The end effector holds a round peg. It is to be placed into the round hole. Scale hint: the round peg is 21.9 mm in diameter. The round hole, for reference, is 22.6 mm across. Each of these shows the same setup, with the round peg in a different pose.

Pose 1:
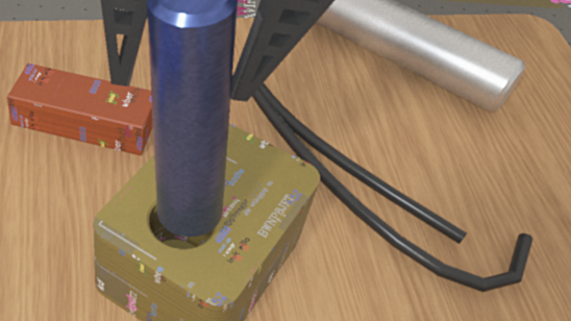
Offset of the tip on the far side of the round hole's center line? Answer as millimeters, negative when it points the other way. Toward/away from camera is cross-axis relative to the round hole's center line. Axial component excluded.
-0.1
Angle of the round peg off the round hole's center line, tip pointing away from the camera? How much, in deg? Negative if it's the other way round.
2
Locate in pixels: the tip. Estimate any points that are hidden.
(189, 212)
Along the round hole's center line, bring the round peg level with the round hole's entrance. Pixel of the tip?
(188, 221)

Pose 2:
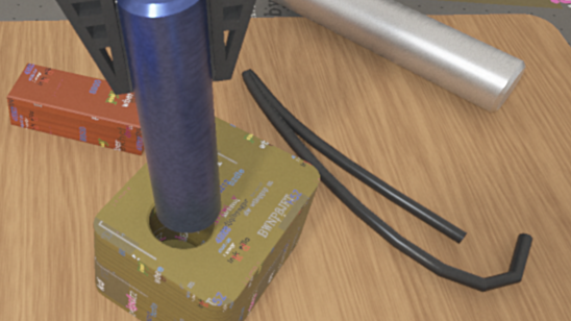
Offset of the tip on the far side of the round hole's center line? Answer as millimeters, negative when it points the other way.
0.4
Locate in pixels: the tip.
(188, 209)
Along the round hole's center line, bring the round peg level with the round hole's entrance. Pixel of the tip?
(187, 219)
